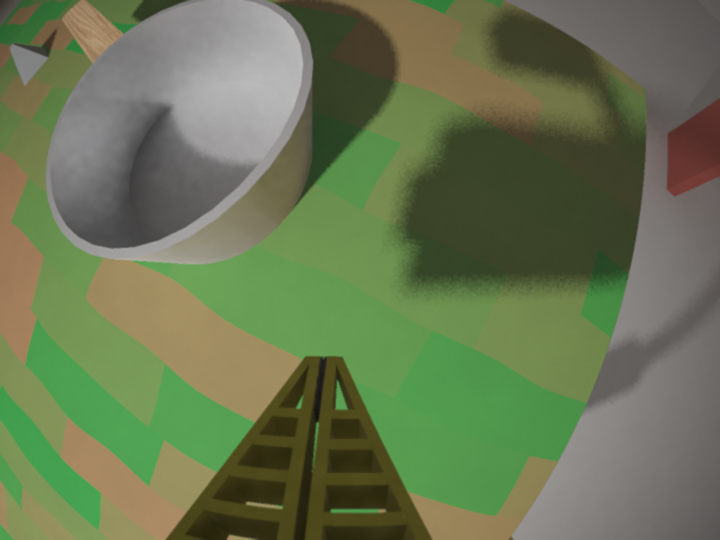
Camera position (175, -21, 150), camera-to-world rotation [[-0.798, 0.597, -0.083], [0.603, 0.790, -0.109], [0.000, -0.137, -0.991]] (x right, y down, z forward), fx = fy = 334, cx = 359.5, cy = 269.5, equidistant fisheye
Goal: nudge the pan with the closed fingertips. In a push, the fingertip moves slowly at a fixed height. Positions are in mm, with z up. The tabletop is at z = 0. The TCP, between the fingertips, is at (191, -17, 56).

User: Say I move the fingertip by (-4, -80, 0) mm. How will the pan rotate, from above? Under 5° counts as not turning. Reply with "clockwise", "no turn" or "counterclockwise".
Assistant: no turn
